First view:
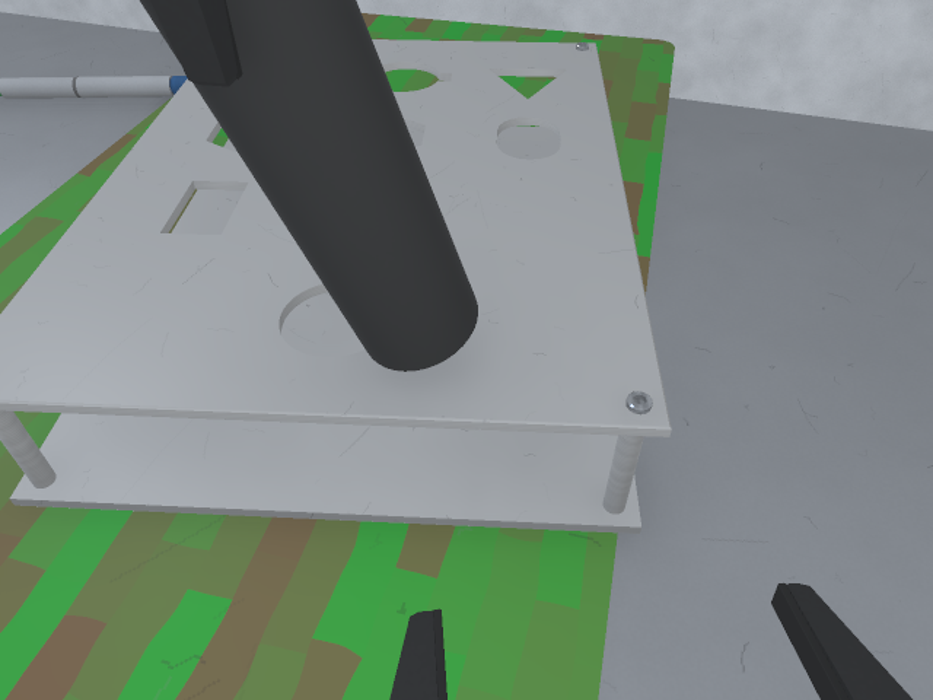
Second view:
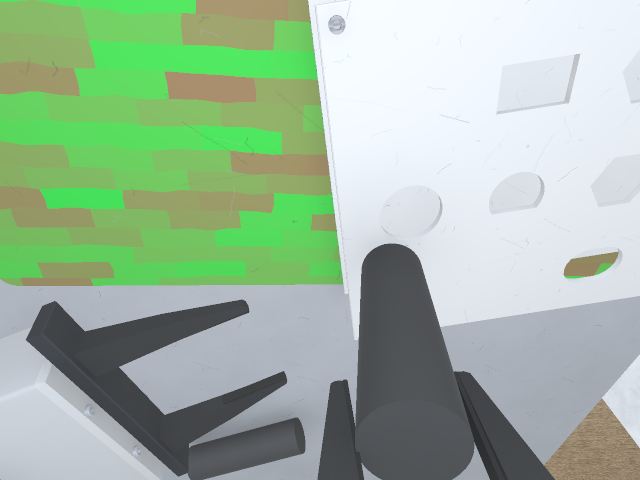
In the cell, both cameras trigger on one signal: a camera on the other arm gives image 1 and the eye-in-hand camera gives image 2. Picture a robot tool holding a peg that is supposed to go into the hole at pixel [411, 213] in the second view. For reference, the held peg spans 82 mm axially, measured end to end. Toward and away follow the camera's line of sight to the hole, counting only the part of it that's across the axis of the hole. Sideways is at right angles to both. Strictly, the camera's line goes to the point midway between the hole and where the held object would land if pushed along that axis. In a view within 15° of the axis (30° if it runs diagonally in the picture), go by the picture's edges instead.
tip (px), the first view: [419, 321]
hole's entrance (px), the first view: [336, 317]
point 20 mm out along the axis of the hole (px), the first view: [323, 241]
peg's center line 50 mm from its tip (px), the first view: [308, 106]
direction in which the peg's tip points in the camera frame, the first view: [0.26, 0.58, 0.77]
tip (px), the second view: [391, 271]
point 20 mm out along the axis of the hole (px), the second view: [427, 243]
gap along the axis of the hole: 9.0 mm
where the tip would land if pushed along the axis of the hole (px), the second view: [386, 257]
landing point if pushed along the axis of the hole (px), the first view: [421, 353]

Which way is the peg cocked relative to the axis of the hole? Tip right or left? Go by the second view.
right

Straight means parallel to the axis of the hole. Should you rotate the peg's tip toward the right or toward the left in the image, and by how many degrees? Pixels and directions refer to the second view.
Toward the left, 4.5°

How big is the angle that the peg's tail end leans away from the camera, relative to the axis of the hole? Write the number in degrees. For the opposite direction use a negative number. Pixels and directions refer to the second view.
-17.1

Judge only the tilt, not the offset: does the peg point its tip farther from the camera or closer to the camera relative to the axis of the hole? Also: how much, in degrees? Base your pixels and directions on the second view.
farther, 17.1°

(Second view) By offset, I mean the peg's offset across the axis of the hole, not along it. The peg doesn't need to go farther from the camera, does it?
No, it doesn't.

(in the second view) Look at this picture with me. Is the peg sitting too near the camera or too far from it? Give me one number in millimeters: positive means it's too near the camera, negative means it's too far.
-15.2 mm
